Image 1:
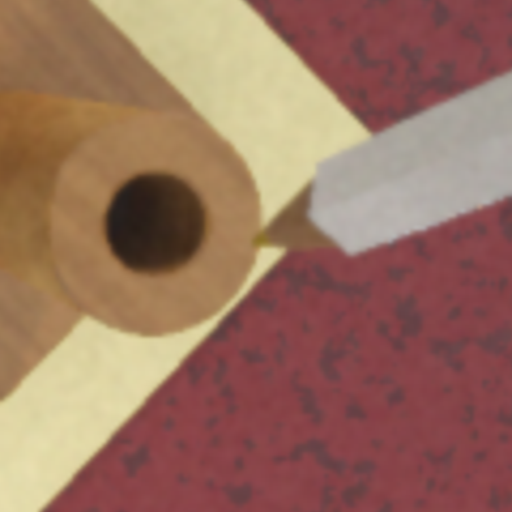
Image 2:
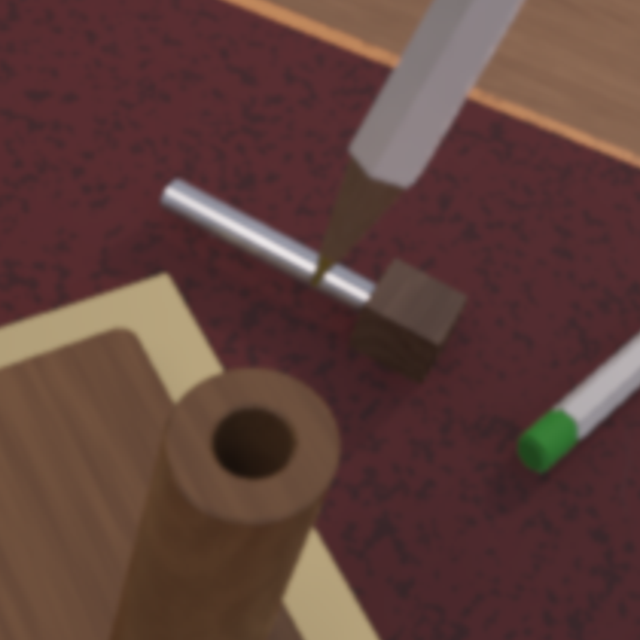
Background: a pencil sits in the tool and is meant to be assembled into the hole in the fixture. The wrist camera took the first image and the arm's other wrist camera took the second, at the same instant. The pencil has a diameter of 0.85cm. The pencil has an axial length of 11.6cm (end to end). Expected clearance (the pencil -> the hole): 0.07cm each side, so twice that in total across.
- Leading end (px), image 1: (256, 242)
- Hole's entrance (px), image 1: (156, 224)
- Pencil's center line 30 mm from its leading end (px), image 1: (435, 167)
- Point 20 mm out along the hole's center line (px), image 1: (212, 243)
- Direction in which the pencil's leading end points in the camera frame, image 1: [-0.43, 0.27, 0.86]
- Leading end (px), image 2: (313, 283)
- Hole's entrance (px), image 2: (253, 440)
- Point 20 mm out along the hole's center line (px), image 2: (285, 345)
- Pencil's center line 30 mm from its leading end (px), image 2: (438, 70)
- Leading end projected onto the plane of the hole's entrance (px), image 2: (262, 435)
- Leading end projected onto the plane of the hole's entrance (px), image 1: (164, 214)

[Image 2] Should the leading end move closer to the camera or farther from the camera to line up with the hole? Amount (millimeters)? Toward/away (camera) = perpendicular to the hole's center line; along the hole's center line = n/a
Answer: Closer, 1.0 mm

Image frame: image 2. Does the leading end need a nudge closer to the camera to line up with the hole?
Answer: Yes

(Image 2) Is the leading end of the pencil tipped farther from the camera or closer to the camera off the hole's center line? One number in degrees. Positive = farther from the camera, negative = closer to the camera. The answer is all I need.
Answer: -15

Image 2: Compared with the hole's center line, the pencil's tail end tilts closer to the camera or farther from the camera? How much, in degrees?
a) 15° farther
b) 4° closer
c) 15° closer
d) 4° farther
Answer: a

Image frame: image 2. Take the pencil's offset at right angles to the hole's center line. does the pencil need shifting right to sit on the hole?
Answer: no

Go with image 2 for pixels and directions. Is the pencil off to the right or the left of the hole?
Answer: It's off to the right.

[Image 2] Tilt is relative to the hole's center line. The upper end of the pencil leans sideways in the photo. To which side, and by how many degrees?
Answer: Right, 10°
